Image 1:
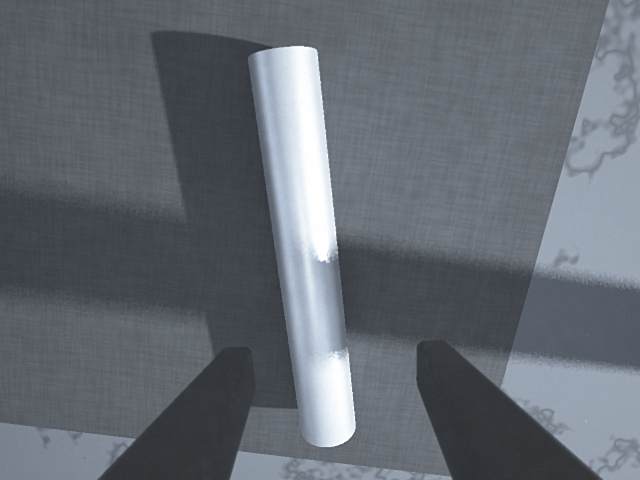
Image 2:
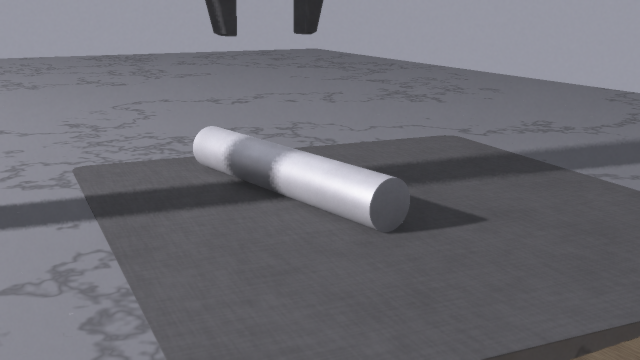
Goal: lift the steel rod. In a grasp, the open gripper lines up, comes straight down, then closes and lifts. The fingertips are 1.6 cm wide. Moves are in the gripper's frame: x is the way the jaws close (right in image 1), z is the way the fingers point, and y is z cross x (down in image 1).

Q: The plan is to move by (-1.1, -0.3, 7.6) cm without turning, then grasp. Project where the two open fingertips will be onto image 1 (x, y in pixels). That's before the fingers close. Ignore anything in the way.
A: (258, 275) and (359, 271)

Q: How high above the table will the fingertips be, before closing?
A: 2.6 cm

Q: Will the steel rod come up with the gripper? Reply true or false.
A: false
